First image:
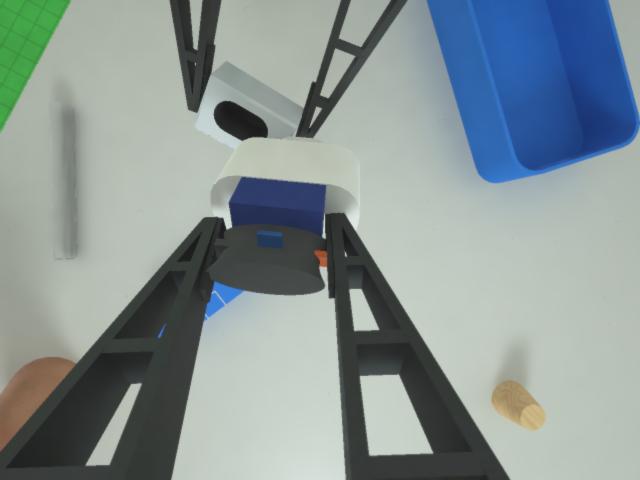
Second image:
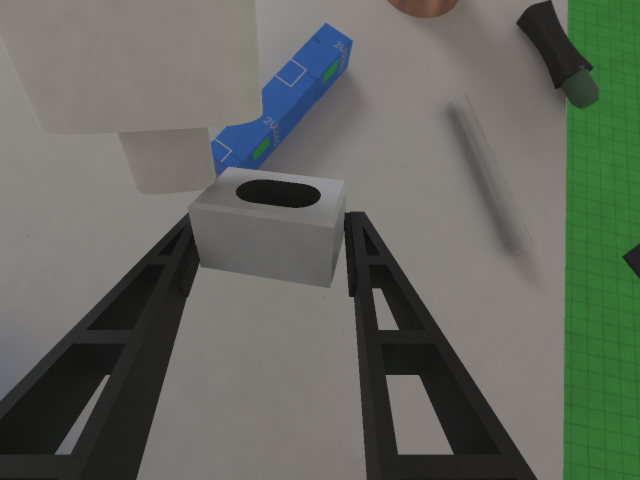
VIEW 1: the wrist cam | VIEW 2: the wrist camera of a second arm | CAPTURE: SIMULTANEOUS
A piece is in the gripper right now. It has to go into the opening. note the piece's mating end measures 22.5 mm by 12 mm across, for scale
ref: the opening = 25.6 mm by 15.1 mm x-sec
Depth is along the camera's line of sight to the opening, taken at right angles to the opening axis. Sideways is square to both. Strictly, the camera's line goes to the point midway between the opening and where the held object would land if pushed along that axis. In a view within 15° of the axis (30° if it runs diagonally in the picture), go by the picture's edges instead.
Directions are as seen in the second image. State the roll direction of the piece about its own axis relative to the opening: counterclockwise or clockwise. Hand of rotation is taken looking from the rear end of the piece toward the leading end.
Counterclockwise
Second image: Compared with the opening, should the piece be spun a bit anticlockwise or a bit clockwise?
clockwise
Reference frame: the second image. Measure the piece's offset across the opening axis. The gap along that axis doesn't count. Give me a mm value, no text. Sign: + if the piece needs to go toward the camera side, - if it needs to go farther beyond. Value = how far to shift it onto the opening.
8.6
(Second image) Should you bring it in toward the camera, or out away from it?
In toward the camera
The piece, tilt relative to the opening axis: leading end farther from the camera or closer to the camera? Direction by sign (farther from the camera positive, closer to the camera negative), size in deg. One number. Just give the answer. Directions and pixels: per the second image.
0
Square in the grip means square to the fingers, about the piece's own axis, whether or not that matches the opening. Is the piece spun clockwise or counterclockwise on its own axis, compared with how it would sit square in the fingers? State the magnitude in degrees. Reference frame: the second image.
Clockwise, 4°
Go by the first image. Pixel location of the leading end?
[302, 149]
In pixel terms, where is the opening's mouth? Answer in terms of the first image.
[241, 124]
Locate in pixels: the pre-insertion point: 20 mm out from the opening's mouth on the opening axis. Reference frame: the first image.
[228, 143]
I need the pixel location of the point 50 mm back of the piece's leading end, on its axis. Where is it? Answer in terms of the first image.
[284, 213]
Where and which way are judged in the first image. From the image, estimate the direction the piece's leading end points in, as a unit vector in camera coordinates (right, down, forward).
[0.09, -0.65, 0.76]
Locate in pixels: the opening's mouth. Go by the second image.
[278, 192]
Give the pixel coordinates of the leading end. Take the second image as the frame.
[176, 183]
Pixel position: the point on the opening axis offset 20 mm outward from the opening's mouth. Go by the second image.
[275, 125]
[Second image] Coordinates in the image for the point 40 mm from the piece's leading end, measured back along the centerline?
[139, 24]
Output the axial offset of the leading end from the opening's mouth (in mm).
1.7 mm
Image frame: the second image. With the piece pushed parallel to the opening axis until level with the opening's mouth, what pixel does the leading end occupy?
[178, 188]
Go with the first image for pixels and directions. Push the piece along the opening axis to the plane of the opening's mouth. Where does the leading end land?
[303, 147]
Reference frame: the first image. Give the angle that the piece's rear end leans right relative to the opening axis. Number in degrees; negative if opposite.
0
